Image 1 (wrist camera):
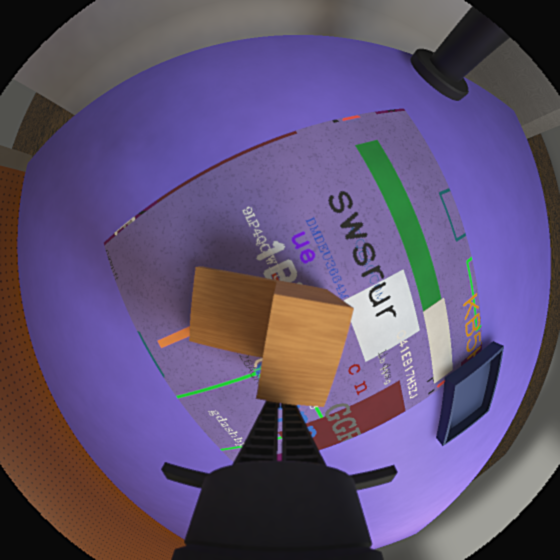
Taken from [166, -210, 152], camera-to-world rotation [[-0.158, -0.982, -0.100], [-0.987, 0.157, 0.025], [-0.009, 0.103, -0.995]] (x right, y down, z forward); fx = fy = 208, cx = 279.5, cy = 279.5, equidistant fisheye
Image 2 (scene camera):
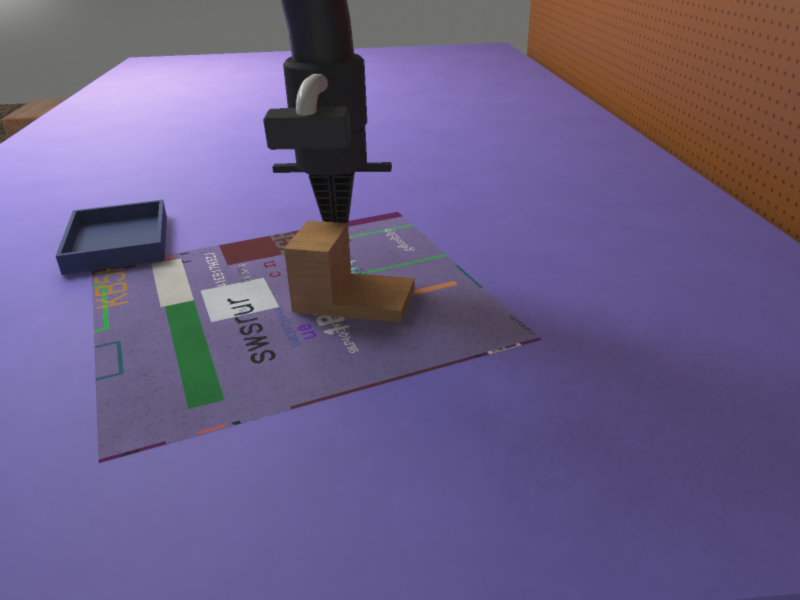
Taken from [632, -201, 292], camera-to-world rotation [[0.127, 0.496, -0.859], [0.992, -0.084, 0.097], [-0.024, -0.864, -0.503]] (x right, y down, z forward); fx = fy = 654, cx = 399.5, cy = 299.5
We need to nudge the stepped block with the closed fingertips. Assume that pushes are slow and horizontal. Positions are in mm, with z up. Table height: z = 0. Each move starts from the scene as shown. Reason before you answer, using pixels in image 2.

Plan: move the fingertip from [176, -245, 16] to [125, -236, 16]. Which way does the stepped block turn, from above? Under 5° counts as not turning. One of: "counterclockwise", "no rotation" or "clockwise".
Center of mass: [332, 273]
Path: [283, 319] to [295, 288]
Looking along the push, its line passes 32 mm left of the center of mass.
Pushing on the left turns it clockwise.
Answer: clockwise

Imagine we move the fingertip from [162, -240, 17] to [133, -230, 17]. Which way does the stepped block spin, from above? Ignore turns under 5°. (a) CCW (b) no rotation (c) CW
Center of mass: [332, 273]
Path: [289, 309] to [301, 291]
Looking along the push, its line passes 22 mm left of the center of mass.
Pushing on the left turns it clockwise.
Answer: c
